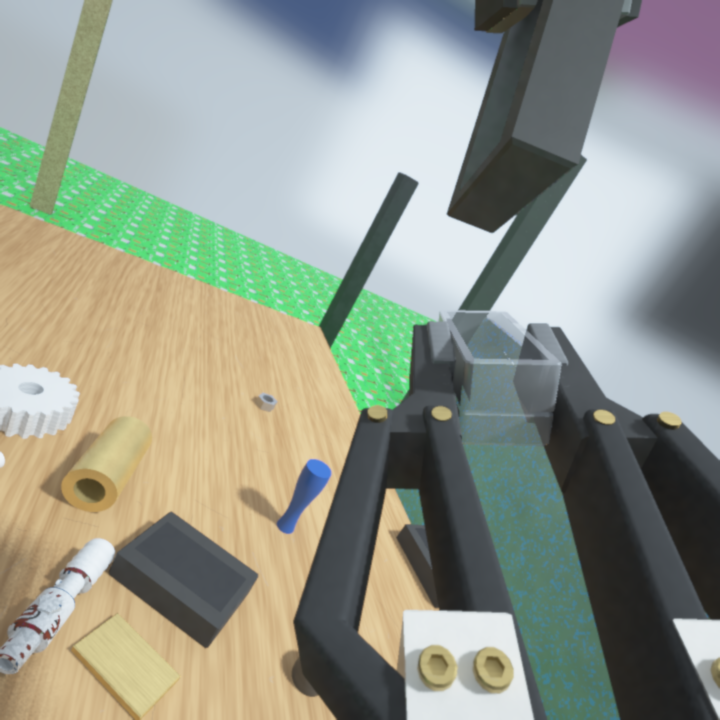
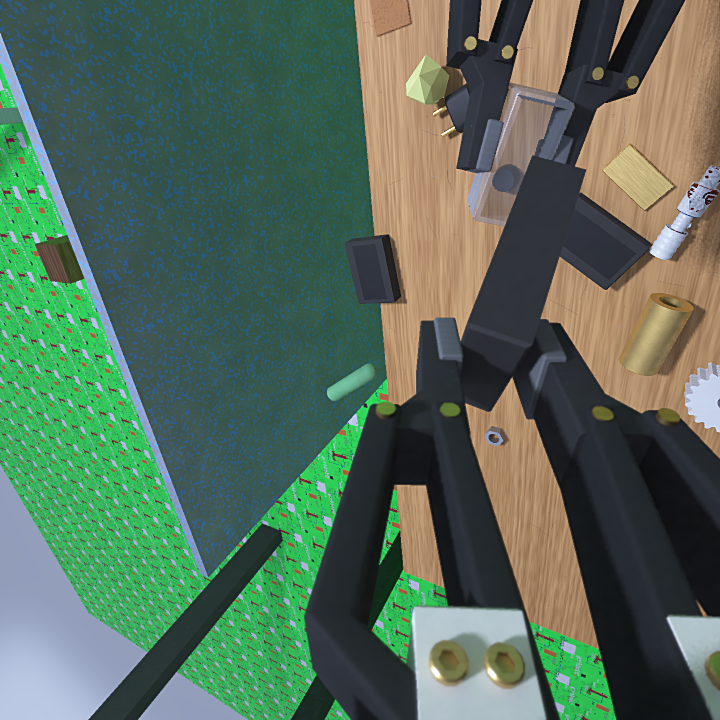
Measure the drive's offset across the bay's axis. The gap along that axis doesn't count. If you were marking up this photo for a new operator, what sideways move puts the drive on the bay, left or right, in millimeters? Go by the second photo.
Right, 1.6 mm
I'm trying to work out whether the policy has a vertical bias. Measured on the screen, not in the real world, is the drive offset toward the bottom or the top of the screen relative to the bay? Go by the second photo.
Bottom
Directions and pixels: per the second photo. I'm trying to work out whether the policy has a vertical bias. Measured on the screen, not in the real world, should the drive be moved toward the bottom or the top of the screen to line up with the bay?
Top
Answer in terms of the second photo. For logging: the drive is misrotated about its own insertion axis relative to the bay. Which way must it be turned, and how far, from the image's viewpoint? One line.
clockwise 6.2 degrees
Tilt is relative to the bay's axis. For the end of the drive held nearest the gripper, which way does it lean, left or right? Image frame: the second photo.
left
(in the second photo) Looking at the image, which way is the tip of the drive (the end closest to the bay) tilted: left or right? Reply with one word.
right
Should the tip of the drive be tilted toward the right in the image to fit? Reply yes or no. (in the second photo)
no
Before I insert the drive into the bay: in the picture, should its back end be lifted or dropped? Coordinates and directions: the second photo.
Lifted
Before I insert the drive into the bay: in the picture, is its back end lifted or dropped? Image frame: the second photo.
Dropped
